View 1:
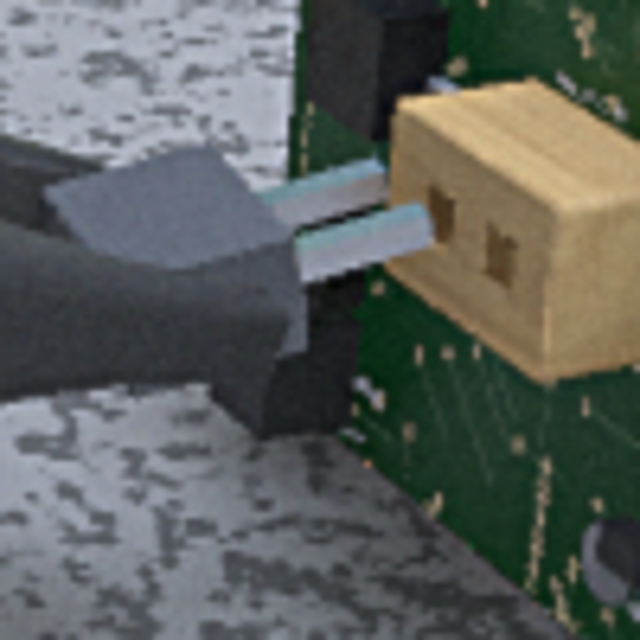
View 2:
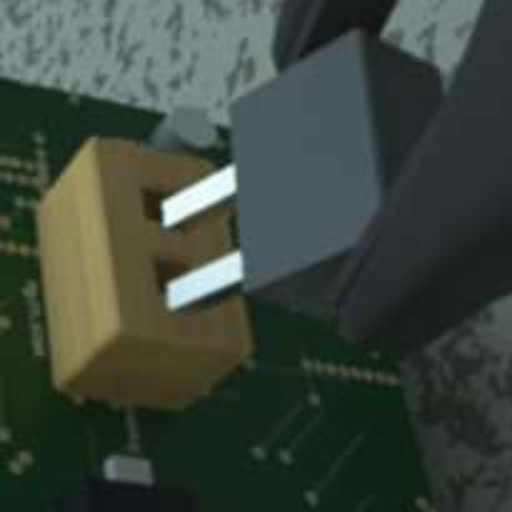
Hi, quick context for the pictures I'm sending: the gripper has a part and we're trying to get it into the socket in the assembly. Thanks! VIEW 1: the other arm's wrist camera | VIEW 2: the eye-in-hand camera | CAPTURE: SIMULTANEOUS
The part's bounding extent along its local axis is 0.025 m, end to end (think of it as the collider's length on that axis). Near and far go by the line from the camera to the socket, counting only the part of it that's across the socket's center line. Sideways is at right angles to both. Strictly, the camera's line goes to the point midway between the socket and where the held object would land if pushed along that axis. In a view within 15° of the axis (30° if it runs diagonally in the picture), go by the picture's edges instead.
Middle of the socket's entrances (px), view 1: (465, 239)
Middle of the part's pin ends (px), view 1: (403, 200)
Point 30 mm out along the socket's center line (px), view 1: (96, 302)
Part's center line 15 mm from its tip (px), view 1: (210, 256)
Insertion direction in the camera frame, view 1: [0.92, -0.13, 0.37]
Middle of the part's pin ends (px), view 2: (176, 258)
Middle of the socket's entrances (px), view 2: (170, 239)
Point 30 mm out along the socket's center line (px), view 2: (381, 20)
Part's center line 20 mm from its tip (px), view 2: (364, 168)
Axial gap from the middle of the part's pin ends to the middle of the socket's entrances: 2.8 mm
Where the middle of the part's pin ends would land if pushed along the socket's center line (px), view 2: (160, 275)
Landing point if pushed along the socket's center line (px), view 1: (436, 195)
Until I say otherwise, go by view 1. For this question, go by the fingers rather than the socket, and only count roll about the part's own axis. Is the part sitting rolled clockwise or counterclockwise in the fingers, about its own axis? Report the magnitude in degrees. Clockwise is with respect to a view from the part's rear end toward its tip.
Counterclockwise, 1°
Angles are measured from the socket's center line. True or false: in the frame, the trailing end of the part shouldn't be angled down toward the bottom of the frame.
True
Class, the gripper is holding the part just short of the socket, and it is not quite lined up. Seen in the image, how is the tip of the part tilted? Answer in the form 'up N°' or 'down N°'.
up 6°
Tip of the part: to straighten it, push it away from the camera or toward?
Away
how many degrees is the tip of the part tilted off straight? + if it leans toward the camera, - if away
+14°
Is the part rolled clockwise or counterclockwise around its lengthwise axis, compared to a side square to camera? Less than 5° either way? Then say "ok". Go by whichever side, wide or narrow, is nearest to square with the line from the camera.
Clockwise
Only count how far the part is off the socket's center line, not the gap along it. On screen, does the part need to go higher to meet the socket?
No
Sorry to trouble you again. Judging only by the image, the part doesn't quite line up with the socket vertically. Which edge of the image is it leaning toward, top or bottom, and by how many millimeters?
Top, 3.5 mm
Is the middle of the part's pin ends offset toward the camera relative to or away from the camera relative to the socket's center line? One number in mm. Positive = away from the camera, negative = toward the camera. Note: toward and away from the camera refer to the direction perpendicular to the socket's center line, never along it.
+3.0
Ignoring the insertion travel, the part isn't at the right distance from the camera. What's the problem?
It's too far from the camera.
